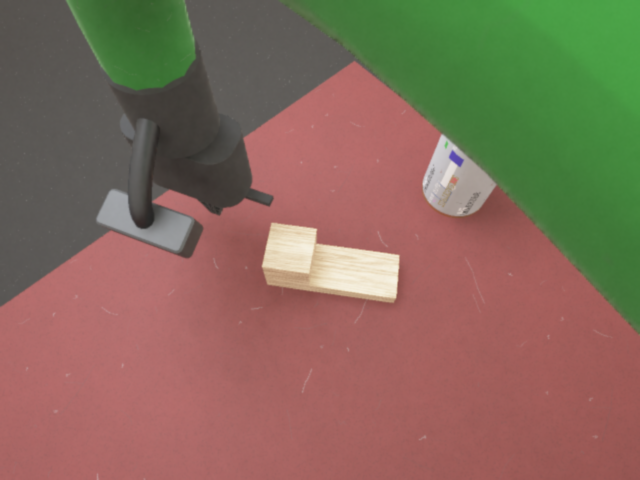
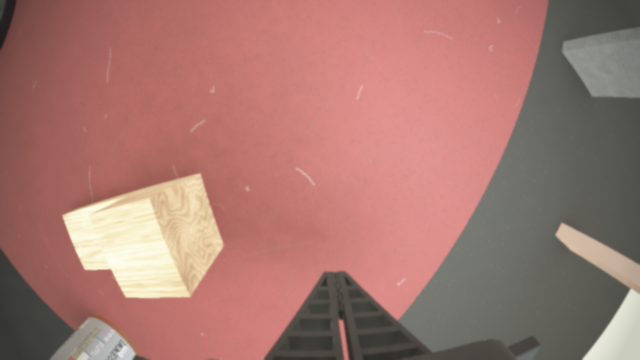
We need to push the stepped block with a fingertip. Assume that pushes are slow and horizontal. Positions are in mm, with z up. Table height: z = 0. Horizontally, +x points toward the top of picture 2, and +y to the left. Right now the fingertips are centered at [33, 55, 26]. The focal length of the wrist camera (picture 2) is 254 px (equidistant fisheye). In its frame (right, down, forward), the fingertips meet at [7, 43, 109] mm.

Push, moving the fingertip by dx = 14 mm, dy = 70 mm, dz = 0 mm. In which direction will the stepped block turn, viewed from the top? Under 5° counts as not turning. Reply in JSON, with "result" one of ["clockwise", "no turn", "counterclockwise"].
{"result": "no turn"}
